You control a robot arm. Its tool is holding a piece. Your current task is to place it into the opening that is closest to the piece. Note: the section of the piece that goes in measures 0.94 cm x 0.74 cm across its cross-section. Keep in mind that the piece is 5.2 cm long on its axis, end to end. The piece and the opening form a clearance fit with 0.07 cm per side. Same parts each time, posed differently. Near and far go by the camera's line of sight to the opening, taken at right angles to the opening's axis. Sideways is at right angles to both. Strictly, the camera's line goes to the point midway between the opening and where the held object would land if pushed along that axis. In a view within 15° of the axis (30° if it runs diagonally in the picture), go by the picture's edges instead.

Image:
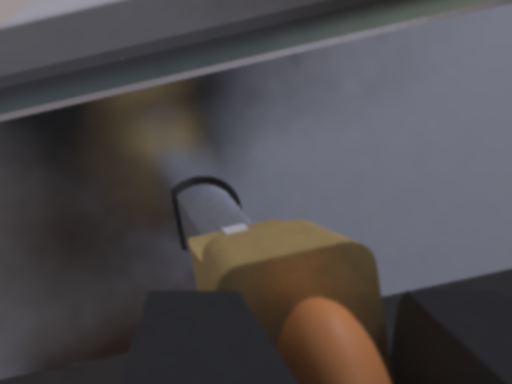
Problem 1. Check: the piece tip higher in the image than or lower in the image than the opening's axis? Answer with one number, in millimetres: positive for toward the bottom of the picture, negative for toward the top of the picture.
0
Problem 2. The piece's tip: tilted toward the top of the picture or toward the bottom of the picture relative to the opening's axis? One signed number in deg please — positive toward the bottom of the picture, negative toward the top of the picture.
0
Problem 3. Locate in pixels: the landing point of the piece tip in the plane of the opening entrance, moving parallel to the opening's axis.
[201, 217]

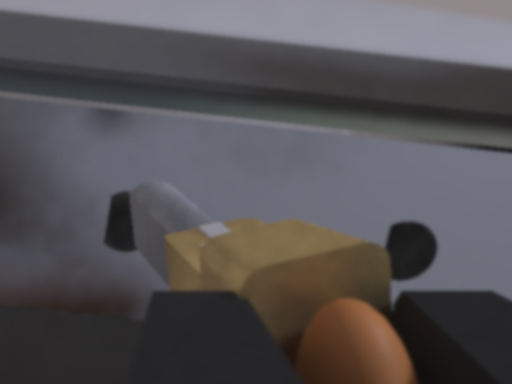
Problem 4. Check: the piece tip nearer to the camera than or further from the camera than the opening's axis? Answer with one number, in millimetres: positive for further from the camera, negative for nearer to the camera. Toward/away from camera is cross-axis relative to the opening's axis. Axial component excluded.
-12
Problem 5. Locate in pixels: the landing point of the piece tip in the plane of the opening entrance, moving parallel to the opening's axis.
[124, 150]

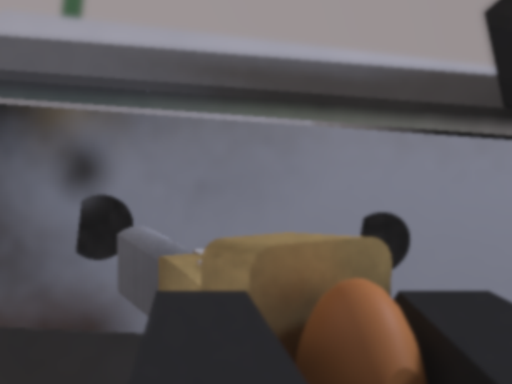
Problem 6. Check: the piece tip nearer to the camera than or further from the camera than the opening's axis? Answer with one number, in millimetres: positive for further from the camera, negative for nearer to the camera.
-2
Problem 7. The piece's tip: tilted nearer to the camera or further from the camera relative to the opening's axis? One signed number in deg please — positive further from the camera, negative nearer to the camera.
2
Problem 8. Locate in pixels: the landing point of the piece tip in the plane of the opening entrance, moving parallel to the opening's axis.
[103, 208]

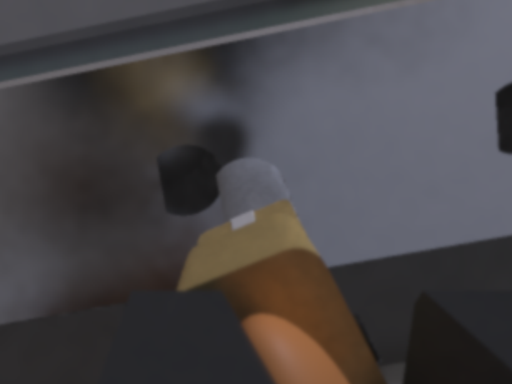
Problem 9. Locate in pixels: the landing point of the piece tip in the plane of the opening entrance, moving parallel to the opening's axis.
[233, 165]
